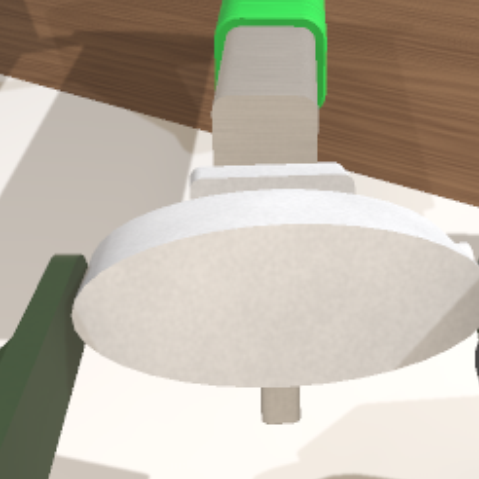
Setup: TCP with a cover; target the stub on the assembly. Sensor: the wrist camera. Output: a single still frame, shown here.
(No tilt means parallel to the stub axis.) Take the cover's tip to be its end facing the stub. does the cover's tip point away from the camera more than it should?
yes
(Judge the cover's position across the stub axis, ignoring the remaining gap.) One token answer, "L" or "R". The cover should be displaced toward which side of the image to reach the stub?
L
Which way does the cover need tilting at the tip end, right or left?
Right
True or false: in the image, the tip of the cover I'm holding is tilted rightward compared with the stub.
False
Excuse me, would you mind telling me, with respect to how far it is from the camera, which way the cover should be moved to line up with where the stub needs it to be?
Nearer the camera
